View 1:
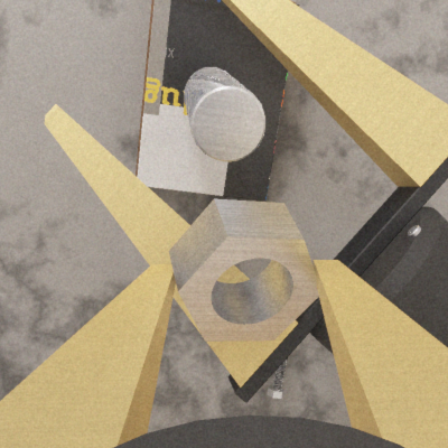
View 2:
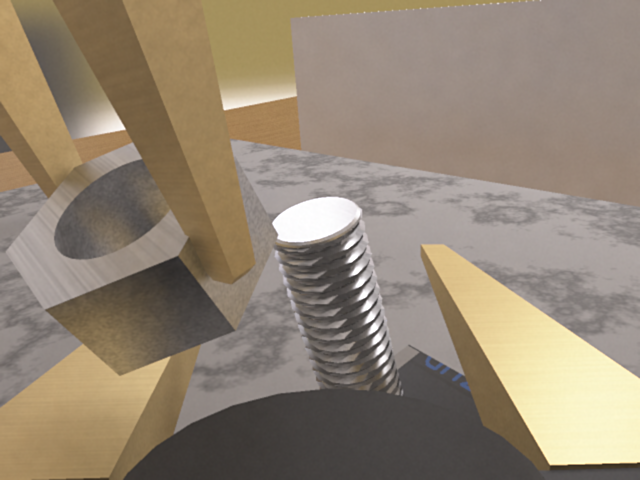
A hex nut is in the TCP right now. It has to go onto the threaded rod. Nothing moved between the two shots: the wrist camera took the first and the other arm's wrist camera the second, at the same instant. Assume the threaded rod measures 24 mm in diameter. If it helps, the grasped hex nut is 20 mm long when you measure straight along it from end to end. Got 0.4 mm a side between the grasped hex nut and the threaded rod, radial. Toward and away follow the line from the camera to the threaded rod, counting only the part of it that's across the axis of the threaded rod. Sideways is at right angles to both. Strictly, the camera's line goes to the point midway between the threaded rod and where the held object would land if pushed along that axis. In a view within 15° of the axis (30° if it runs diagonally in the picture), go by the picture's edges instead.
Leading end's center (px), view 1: [237, 252]
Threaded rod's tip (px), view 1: [228, 125]
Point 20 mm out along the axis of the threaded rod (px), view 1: [235, 136]
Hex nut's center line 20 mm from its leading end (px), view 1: [252, 291]
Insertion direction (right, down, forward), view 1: [-0.12, -0.36, 0.93]
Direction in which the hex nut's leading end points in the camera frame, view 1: [-0.23, -0.58, 0.78]
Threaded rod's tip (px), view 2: [313, 218]
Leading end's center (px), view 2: [176, 277]
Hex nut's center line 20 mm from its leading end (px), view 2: [119, 206]
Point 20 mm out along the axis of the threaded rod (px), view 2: [292, 142]
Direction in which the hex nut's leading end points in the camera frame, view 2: [0.32, 0.66, 0.68]
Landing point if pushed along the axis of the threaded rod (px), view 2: [190, 309]
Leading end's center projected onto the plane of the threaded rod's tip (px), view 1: [235, 244]
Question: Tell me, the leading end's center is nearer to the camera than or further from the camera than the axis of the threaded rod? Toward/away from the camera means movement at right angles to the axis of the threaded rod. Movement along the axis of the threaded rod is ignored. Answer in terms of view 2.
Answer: Nearer
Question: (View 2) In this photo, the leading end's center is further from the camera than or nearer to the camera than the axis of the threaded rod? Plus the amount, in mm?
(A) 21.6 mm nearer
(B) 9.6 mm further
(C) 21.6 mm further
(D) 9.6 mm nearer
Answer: A
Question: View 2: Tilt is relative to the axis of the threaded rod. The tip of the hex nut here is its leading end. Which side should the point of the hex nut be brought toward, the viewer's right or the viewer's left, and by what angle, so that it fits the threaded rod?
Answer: The viewer's left, 9°
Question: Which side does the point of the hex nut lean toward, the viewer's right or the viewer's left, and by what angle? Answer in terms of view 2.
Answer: The viewer's right, 9°
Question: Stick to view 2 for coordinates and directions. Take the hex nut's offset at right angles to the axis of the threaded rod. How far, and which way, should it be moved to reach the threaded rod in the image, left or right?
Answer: 32.4 mm right
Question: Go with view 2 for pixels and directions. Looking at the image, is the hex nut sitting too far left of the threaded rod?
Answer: Yes
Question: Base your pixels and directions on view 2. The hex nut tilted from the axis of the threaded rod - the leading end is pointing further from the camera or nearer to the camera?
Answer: Further
